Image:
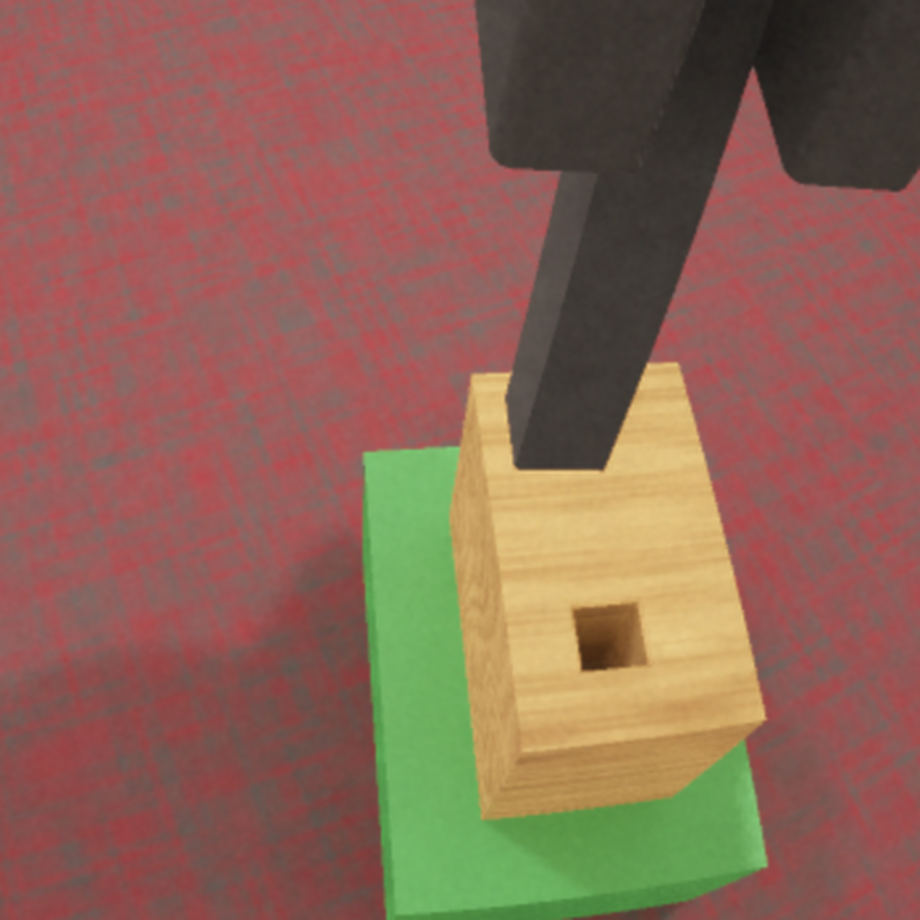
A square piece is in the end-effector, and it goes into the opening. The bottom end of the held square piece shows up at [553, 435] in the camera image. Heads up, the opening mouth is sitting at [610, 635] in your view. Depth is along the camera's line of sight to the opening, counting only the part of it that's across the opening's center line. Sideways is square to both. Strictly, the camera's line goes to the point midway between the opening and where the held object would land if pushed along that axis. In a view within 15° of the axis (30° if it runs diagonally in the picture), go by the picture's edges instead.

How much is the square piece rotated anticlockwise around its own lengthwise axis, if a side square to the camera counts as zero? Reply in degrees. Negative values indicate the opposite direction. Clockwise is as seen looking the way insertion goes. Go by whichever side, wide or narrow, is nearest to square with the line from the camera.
22

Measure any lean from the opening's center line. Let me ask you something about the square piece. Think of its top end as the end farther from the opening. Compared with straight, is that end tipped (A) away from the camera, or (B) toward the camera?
A

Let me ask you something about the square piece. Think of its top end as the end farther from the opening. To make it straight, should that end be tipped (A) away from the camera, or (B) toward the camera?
B
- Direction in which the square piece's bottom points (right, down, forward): [-0.05, 0.70, 0.71]
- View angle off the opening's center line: 24°
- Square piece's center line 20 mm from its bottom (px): [615, 239]
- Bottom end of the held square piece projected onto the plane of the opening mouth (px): [498, 612]
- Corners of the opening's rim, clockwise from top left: [572, 607], [637, 600], [649, 663], [582, 671]
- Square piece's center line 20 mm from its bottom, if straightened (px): [600, 265]
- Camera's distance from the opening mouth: 11.5 cm
